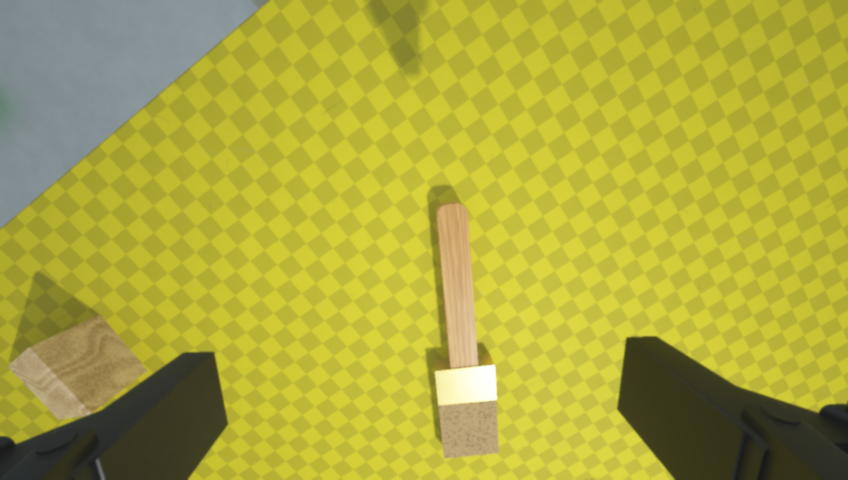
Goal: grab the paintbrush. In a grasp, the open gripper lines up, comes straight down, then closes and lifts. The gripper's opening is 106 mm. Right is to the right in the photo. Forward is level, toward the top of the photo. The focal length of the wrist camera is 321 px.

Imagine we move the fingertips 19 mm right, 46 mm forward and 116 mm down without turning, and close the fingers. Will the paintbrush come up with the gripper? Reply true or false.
false
